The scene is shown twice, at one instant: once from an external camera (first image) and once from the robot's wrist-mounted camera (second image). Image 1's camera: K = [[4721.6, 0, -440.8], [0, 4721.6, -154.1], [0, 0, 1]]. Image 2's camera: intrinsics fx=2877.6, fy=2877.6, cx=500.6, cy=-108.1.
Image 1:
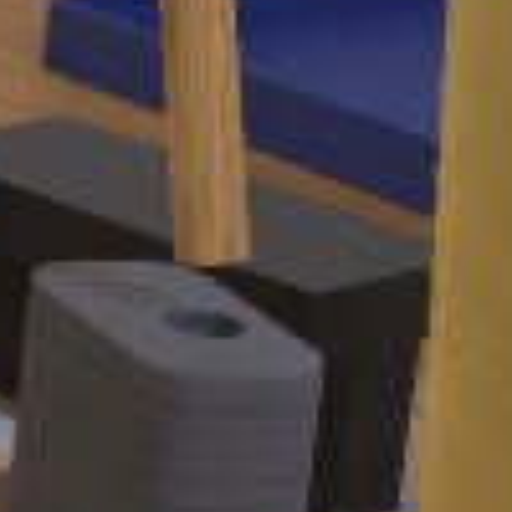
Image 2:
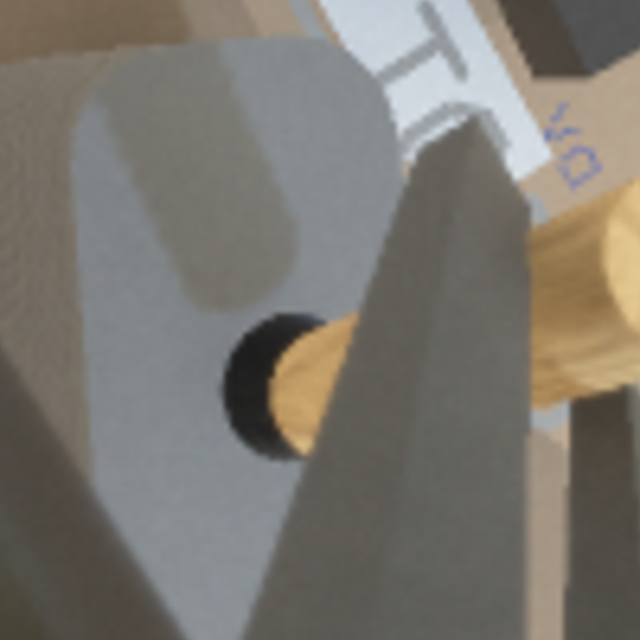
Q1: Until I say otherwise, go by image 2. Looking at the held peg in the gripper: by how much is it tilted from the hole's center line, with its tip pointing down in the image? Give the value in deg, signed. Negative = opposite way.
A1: 8.1
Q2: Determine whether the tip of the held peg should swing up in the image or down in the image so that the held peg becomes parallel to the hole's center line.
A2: up
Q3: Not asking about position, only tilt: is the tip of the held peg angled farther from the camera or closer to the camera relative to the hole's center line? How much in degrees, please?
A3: 8.9° farther
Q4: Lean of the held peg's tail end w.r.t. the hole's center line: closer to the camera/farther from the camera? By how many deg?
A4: 8.9° closer
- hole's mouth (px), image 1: (204, 323)
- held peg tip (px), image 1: (212, 258)
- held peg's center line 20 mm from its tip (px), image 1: (204, 122)
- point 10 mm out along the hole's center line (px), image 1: (211, 258)
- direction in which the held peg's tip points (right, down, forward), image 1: [0.07, 0.99, 0.08]
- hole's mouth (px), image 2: (292, 387)
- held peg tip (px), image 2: (336, 395)
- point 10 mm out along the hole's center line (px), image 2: (335, 397)
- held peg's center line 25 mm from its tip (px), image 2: (421, 363)
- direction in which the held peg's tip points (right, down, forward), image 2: [-0.30, 0.25, 0.92]
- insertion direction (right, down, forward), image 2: [-0.41, 0.08, 0.91]
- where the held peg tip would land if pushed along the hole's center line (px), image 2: (294, 385)
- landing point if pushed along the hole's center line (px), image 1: (204, 323)
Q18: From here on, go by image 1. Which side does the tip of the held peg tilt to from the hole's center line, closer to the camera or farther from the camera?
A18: closer
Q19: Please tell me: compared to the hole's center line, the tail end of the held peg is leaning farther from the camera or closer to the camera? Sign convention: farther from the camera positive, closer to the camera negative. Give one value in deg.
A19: 6.4
